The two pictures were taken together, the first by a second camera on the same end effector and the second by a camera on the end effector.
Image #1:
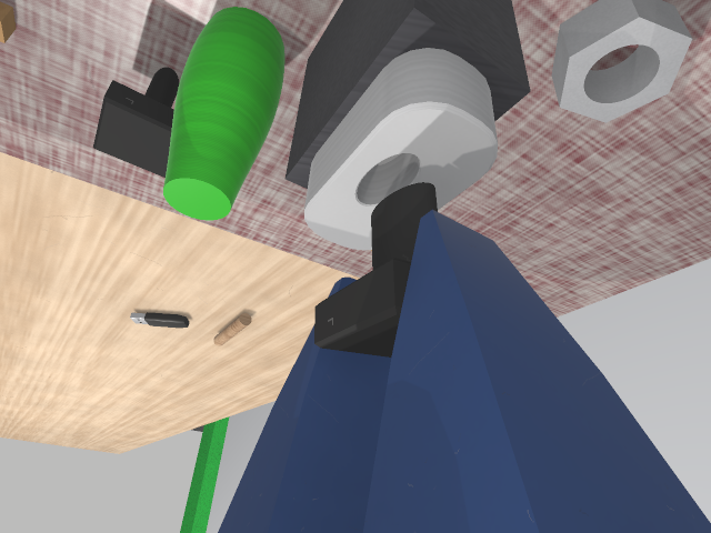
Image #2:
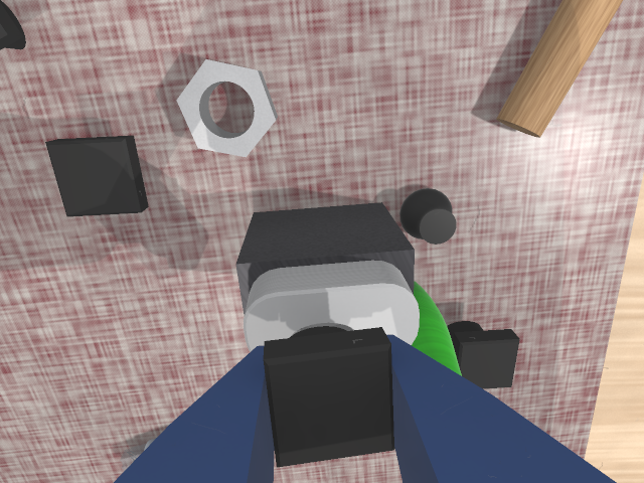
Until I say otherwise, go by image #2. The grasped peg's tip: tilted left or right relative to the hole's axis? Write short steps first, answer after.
Tip at [318, 341]
30 mm back along its center line: [332, 407]
If it were straight, that would be at [325, 422]
The difference has a component of 8.7 px right
At about 4.54 px/mm, that's 8.7 / 4.54 = 1.9 mm
Its back end leans asin(1.9 / 30) = 4° that way, so its tip points left
Final answer: left
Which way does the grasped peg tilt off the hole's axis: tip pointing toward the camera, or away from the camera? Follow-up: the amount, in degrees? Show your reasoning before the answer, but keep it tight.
If it were straight, the grasped peg would be seen about 36° from end-on
It's seen about 29° from end-on
Its back end leans 36 - 29 = 7° toward the camera, so its tip points away from the camera
Final answer: away, 7°
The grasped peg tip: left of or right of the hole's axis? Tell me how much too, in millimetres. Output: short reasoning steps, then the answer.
Tip at [318, 341], hole at [323, 337]
Gap along the axis ≈ 6.1 mm
Pushed straight in, it lands at [317, 329]
Its miss has a component of 4.9 px left
Scale that way ≈ 3.27 px/mm
Offset = 4.9 / 3.27 = 1.5 mm
Final answer: left, 1.5 mm
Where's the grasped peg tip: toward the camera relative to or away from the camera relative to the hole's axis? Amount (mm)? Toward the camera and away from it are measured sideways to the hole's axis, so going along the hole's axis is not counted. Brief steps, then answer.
Image #2: tip at [318, 341], hole at [323, 337]
Image #1: tip at [401, 205], hole at [386, 182]
Let g be the gap along the axis, d the offset away from image #2's camera, and s the offset to the right in image #2
s ≈ -1.5 mm
In image #2 it looks 1.0 mm out along the axis: 0.58 g + 0.82 d + 0.01 s = 1.0
In image #1 it looks 4.9 mm out along the axis: 0.75 g - 0.37 d + 0.55 s = 4.9
Solving: g = 6.1 mm, d = -3.1 mm
Final answer: toward, 3.1 mm
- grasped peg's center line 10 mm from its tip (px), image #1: [404, 245]
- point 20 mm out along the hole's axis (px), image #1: [384, 256]
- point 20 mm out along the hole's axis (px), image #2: [328, 383]
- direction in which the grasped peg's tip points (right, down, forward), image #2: [-0.11, -0.24, 0.96]
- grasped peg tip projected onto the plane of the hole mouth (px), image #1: [401, 183]
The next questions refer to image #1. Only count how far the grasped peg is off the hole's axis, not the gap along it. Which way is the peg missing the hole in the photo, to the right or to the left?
It's missing it to the right.
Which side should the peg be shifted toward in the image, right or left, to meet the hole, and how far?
Left, 3.4 mm
